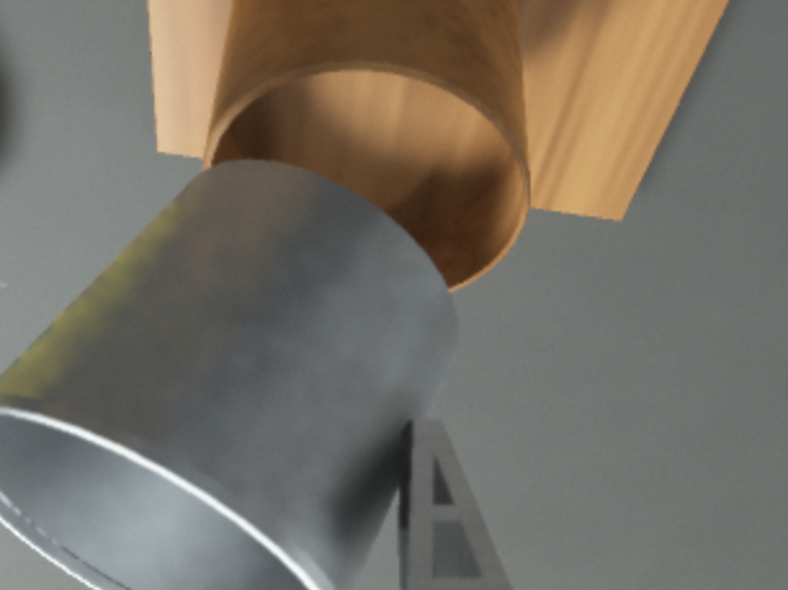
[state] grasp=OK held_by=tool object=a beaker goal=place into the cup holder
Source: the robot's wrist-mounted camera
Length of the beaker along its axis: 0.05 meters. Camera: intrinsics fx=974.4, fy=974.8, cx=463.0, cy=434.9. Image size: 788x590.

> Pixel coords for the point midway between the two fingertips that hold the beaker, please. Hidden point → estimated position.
(195, 457)

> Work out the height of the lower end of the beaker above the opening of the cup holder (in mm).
19.1 mm

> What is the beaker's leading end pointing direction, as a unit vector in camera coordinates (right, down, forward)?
[0.38, -0.77, 0.52]

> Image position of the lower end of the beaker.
(316, 287)

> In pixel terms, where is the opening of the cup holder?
(368, 202)

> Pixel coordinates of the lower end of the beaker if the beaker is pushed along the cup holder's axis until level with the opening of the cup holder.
(324, 199)

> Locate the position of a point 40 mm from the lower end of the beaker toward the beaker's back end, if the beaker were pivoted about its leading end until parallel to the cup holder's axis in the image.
(297, 516)

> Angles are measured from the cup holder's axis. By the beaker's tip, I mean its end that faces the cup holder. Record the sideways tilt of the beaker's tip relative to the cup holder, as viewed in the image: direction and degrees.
Right, 23°

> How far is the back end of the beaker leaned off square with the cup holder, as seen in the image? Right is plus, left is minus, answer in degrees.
-23°

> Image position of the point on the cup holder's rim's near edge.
(380, 72)
